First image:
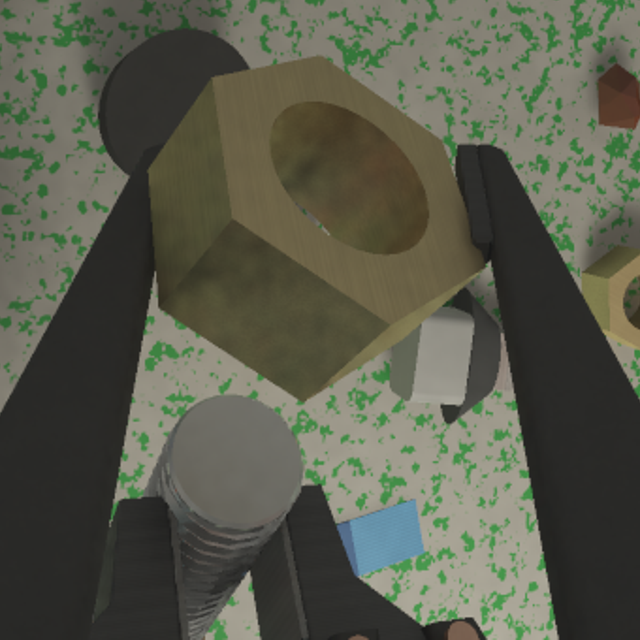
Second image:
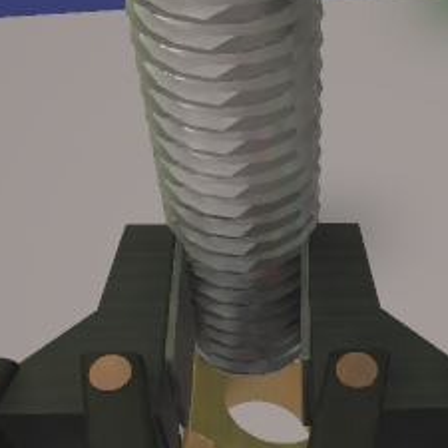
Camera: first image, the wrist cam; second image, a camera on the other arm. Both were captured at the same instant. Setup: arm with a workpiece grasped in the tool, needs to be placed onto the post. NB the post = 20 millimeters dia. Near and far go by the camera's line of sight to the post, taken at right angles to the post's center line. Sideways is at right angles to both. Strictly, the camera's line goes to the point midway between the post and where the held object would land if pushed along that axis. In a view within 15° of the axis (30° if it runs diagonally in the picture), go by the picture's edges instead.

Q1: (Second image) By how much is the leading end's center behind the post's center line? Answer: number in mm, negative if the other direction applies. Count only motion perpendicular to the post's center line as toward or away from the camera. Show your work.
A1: The second image: leading end at (278, 396), post at (252, 325)
The first image: leading end at (275, 257), post at (237, 456)
Let g be the gap along the axis, d the offset away from the second image's camera, and s the offset to the right in the second image
s ≈ 3.5 mm
In the second image it looks 13.6 mm out along the axis: 0.6 g - 0.8 d + 0.02 s = 13.6
In the first image it looks 21.3 mm out along the axis: 0.5 g + 0.74 d - 0.46 s = 21.3
Solving: g = 33.6 mm, d = 8.3 mm
Answer: +8.3
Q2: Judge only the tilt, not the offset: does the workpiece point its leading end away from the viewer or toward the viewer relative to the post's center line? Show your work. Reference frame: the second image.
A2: Leading end at (278, 396)
10 mm back along its center line: (268, 425)
If it were straight, that would be at (279, 423)
The difference has a component of 1.7 px toward the viewer
At about 4.42 px/mm, that's 1.7 / 4.42 = 0.4 mm
Its tail end leans asin(0.4 / 10) = 2° that way, so its leading end points away from the viewer
Answer: away
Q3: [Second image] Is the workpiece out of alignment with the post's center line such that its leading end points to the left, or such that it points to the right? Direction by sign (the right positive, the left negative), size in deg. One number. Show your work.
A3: Leading end at (278, 396)
10 mm back along its center line: (268, 425)
If it were straight, that would be at (279, 423)
The difference has a component of 11.4 px to the left
At about 5.1 px/mm, that's 11.4 / 5.1 = 2.2 mm
Its tail end leans asin(2.2 / 10) = 13° that way, so its leading end points to the right
Answer: +13
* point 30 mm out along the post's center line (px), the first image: (302, 337)
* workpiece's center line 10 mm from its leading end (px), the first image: (318, 210)
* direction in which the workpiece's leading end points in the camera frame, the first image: [-0.52, 0.64, 0.57]
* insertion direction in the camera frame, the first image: [-0.31, 0.71, 0.63]
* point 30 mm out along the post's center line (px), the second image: (261, 426)
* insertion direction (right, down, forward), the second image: [0.02, -0.60, -0.80]
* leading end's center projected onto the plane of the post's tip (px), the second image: (272, 281)
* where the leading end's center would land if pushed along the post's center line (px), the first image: (209, 399)
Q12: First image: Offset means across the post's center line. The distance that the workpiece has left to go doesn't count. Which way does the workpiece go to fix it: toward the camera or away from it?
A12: Toward the camera, 5.6 mm.
